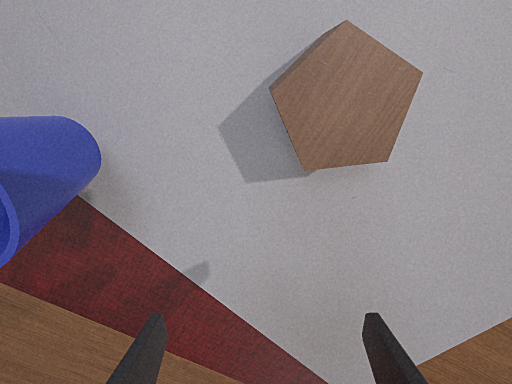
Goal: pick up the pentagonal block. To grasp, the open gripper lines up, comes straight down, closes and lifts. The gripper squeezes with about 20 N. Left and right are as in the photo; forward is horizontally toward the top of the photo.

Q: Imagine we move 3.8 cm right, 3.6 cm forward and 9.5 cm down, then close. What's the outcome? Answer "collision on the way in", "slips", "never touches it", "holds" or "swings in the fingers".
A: holds

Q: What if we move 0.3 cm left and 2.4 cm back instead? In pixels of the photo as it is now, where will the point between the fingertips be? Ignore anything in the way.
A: [256, 372]

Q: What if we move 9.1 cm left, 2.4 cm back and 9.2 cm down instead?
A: [126, 233]

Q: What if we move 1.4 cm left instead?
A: [222, 324]

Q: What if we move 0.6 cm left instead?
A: [244, 324]

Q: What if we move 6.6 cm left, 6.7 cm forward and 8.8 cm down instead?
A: [137, 90]

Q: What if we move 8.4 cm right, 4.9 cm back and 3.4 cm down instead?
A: [427, 339]

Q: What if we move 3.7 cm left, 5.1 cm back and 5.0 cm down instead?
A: [197, 314]

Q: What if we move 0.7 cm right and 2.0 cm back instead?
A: [283, 365]
